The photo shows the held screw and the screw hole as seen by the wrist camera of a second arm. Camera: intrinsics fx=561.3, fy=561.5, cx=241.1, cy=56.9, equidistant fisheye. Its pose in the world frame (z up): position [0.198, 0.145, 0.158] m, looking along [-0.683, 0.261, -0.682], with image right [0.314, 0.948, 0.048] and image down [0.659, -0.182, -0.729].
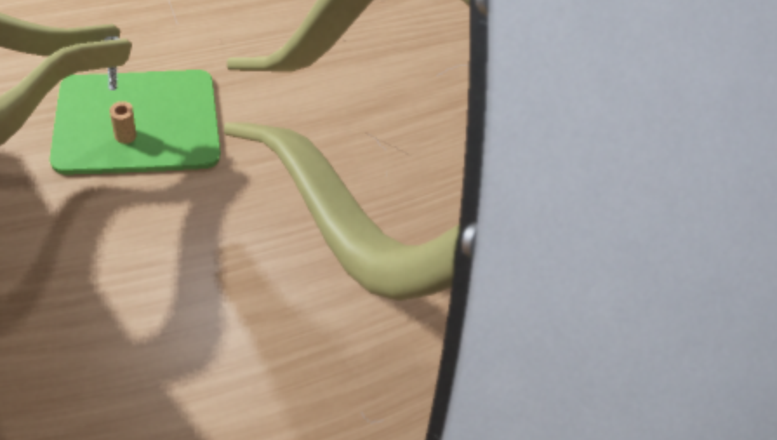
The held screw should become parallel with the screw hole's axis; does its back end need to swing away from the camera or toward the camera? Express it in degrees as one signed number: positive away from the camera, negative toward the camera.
-2
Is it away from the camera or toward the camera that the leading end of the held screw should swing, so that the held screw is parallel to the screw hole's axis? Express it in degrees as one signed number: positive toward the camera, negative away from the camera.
-2
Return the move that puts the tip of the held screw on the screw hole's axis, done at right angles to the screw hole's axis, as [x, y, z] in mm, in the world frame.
[3.5, 1.4, 0.0]
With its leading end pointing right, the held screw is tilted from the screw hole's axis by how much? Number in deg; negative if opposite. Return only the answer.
-6
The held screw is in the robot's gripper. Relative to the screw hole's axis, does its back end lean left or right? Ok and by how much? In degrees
right, 6°
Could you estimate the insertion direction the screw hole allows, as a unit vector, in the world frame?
[0.00, 0.00, -1.00]
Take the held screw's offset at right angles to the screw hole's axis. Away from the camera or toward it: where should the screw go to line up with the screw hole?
Toward it
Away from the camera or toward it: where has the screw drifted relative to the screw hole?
Away from it
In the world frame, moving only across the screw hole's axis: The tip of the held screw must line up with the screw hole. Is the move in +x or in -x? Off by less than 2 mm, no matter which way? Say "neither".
+x
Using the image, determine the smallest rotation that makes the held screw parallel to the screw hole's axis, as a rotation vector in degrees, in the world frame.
[6, 2, 0]
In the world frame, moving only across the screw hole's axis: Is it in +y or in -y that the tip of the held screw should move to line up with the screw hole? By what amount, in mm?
+y, 1.4 mm
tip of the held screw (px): (112, 87)
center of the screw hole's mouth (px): (121, 110)
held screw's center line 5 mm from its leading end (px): (112, 76)
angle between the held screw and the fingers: 77°
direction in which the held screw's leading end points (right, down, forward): [-0.14, 0.76, 0.63]
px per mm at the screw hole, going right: 2.9
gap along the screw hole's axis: 7.6 mm
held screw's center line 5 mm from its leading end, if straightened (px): (111, 77)
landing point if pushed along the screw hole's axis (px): (115, 103)
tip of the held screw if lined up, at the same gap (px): (118, 94)
